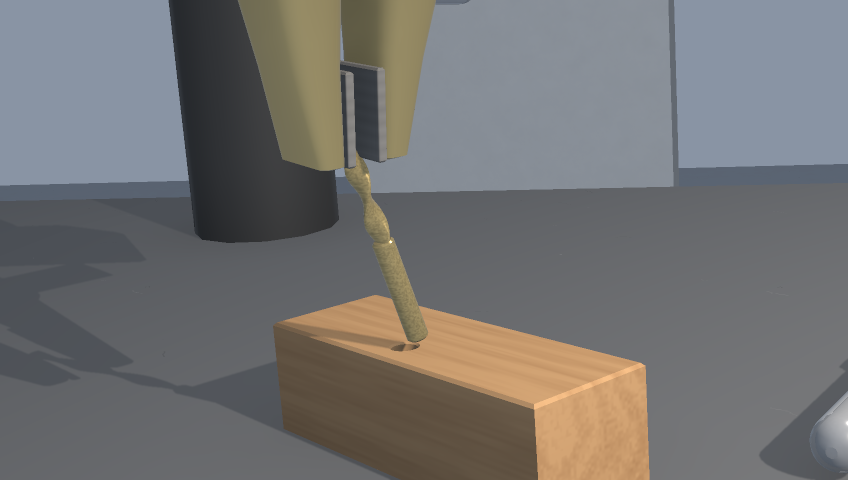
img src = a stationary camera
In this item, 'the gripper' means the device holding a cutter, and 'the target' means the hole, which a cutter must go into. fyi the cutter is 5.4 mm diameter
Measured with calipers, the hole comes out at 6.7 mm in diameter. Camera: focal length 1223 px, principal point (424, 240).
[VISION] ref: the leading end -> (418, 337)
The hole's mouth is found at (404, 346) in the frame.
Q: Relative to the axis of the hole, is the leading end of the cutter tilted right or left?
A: Right
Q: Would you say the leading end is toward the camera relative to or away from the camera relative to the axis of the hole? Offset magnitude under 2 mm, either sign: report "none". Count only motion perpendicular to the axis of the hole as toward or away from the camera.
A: Toward
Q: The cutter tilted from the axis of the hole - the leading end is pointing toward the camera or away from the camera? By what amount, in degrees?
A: Away, 10°
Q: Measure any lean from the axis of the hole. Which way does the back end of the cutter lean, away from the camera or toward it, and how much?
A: Toward the camera, 10 degrees.
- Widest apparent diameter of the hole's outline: 27 px
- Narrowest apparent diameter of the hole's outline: 8 px
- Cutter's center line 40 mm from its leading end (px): (363, 190)
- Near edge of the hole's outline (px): (404, 350)
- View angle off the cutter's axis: 63°
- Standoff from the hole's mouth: 3 mm
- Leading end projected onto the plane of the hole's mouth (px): (419, 350)
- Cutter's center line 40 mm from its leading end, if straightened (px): (405, 173)
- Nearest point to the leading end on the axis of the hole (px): (403, 333)
